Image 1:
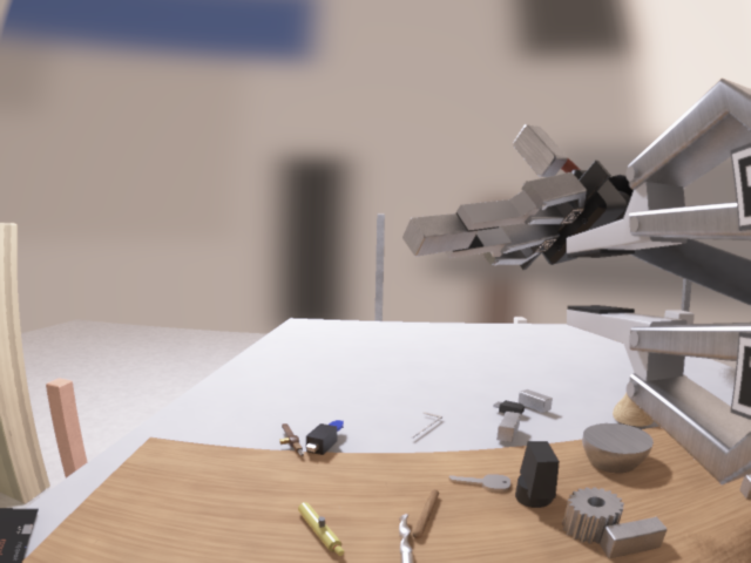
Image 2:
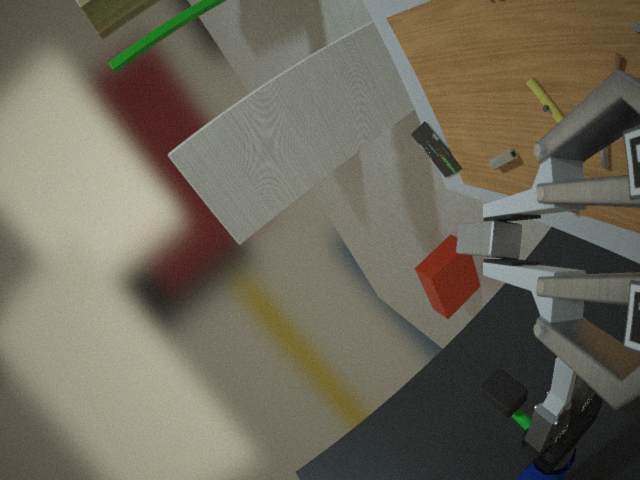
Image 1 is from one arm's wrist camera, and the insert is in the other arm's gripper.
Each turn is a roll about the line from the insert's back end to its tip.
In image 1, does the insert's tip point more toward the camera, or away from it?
toward
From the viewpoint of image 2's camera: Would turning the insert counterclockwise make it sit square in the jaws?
yes
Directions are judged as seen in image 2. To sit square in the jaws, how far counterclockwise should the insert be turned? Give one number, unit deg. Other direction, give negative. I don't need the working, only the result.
6
